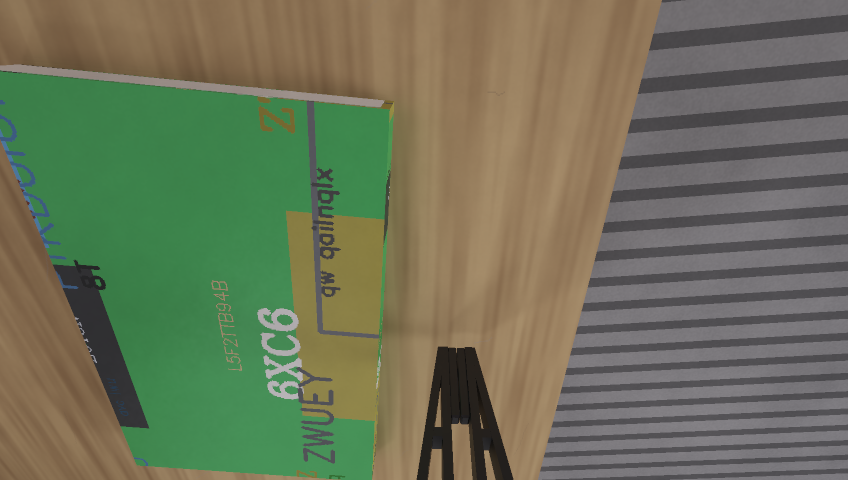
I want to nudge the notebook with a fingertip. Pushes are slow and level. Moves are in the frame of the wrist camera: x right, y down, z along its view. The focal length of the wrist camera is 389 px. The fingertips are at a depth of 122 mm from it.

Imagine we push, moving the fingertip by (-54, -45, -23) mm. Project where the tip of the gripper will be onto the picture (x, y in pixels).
(252, 197)

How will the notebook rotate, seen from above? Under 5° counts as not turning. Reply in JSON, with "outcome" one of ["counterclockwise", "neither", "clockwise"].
{"outcome": "counterclockwise"}

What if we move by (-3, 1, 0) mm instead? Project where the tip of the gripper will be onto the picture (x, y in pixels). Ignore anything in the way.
(447, 353)

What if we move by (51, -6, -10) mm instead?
(635, 339)
